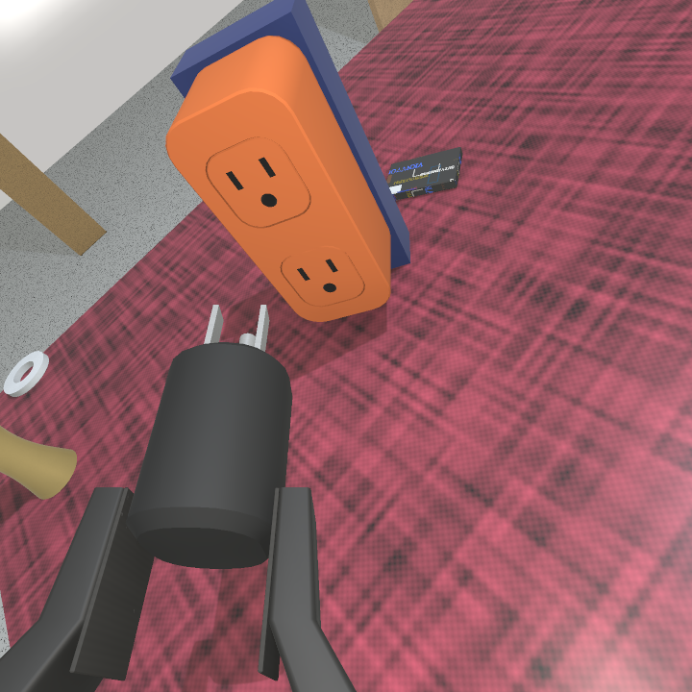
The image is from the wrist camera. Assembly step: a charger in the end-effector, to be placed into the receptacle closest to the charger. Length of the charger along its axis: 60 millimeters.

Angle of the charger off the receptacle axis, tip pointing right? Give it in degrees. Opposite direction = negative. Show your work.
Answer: Tip at (245, 324)
50 mm back along its center line: (214, 499)
If it were straight, that would be at (204, 502)
The difference has a component of 8.7 px right
At about 4.72 px/mm, that's 8.7 / 4.72 = 1.8 mm
Its rear end leans asin(1.8 / 50) = 2° that way, so its tip points left
So: -2

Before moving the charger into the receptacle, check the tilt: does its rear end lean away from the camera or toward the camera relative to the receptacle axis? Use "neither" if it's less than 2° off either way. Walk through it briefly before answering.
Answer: If it were straight, the charger would be seen about 53° from end-on
It's seen about 50° from end-on
Its rear end leans 53 - 50 = 3° toward the camera, so its tip points away from the camera
So: toward

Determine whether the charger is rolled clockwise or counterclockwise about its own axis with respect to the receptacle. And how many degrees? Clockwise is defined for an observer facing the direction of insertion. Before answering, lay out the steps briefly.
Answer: Across its tip, its midline runs from (220, 324) to (270, 324)
Matched to the receptacle, that would run from (224, 330) to (266, 316)
So it's rolled about 25° clockwise
So: clockwise, 25°

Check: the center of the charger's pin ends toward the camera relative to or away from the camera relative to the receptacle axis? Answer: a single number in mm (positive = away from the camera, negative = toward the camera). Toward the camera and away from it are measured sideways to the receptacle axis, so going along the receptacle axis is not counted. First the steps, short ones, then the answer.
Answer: Tip at (245, 324), receptacle at (259, 186)
Gap along the axis ≈ 53.0 mm
Pushed straight in, it lands at (272, 205)
Its miss has a component of 14.0 px away from the camera
Scale that way ≈ 2.38 px/mm
Offset = 14.0 / 2.38 = 5.9 mm
So: +5.9
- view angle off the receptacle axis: 37°
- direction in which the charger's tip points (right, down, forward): [0.00, -0.79, 0.62]
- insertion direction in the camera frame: [0.05, -0.81, 0.59]
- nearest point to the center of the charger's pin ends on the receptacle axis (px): (227, 306)
